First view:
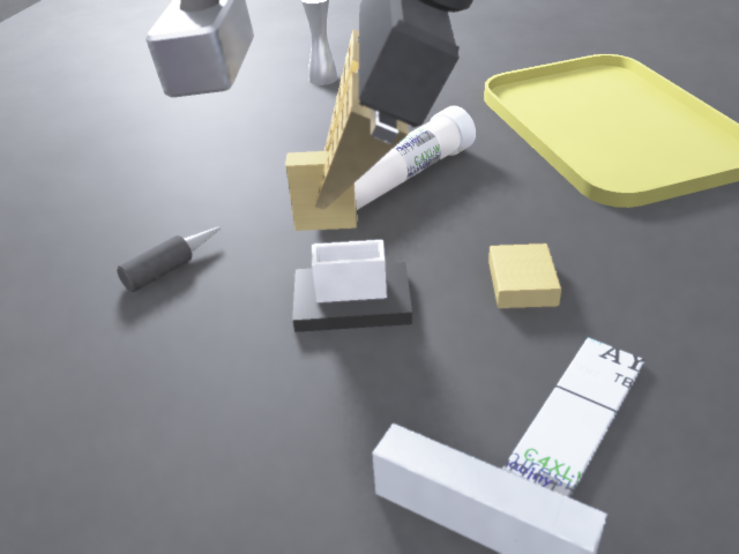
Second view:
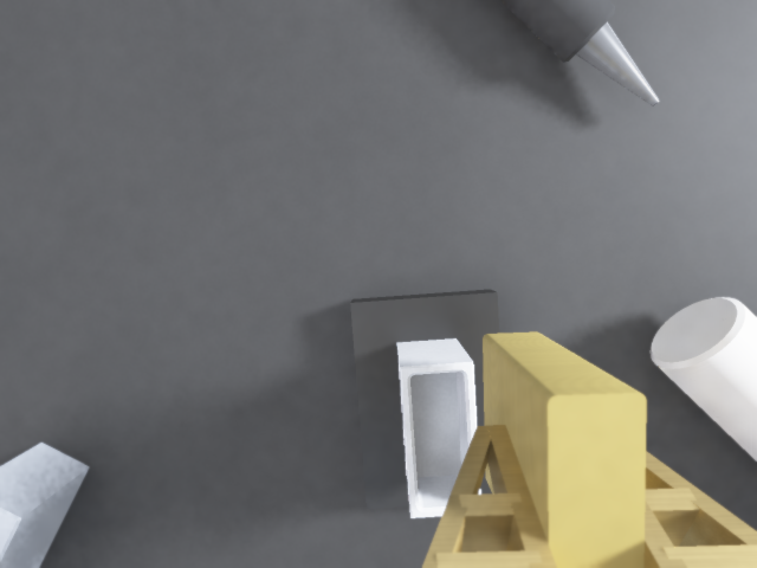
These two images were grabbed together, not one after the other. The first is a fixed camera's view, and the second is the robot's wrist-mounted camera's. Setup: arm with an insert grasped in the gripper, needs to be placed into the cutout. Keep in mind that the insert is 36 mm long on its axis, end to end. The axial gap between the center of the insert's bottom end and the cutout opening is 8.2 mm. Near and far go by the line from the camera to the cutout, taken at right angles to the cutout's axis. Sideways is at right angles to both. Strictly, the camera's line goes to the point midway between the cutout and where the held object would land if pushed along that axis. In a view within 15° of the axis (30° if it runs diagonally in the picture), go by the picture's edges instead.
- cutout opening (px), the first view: [347, 251]
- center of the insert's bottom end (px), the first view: [326, 222]
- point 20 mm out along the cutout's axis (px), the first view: [344, 217]
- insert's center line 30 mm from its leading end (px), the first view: [320, 169]
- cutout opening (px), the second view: [441, 442]
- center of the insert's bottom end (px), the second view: [513, 407]
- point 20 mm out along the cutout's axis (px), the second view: [455, 491]
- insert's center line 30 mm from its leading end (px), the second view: [575, 488]
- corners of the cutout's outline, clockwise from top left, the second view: [410, 376], [464, 372], [472, 506], [419, 509]
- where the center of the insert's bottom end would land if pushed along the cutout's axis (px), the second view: [502, 394]
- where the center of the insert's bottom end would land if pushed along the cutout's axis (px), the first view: [327, 236]
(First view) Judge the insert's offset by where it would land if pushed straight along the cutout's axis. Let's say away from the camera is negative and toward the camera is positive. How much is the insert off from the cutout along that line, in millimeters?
-14.3 mm
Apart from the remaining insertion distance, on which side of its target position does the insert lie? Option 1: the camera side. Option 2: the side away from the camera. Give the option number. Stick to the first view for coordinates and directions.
2
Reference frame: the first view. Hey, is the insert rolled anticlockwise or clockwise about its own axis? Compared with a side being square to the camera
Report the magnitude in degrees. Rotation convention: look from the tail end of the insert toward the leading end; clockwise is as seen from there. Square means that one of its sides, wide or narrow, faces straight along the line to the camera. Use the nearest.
clockwise, 6 degrees
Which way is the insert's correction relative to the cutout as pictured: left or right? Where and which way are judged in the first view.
Right
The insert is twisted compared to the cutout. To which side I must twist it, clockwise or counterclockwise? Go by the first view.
Counterclockwise
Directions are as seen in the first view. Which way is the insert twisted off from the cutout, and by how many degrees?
Clockwise, 2°
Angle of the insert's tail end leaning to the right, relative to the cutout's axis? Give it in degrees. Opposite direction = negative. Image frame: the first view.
0
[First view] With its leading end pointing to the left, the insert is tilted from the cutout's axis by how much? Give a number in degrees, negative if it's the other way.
0
